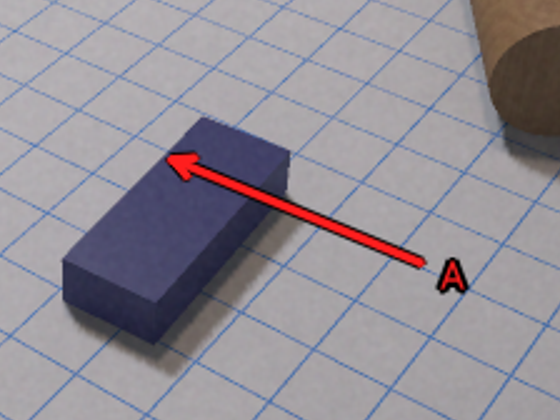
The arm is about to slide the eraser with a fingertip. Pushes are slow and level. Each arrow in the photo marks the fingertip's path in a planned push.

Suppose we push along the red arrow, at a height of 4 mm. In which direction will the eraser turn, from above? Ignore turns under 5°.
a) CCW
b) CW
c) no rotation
a

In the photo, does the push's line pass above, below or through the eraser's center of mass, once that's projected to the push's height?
Above it

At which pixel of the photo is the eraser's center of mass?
(179, 223)

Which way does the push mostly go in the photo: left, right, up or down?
left
